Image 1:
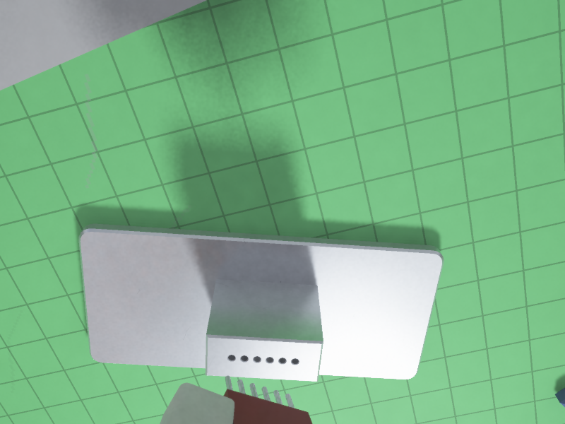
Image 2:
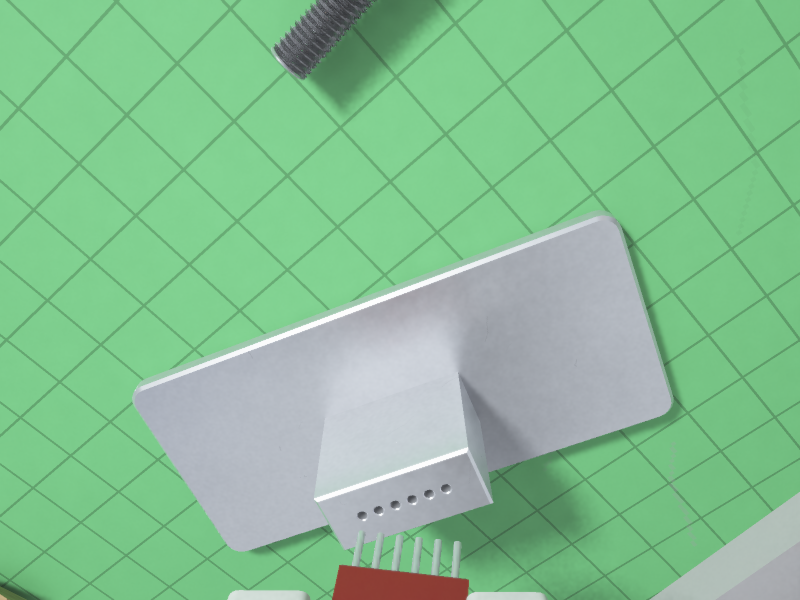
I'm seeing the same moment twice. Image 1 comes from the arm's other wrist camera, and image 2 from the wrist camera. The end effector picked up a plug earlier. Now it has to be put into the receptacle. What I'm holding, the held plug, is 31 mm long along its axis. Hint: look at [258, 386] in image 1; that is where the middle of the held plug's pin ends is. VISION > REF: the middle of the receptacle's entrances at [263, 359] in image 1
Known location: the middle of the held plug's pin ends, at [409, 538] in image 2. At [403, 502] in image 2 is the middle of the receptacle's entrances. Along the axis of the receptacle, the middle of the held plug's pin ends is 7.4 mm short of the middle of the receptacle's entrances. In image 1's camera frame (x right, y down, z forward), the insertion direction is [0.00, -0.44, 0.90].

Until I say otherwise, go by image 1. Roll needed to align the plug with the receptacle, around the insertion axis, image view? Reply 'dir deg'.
ccw 23

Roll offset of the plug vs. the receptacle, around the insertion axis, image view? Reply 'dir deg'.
cw 23

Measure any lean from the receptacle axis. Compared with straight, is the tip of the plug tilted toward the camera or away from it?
The tip is tilted 8° away from the camera.

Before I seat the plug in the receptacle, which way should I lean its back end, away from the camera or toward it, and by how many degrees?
Away from the camera, by 8 degrees.
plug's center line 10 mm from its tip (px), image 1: [268, 422]
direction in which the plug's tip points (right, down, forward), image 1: [-0.21, -0.32, 0.92]
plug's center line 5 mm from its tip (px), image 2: [404, 571]
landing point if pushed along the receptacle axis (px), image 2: [408, 500]
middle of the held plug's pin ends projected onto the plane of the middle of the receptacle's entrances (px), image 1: [259, 360]
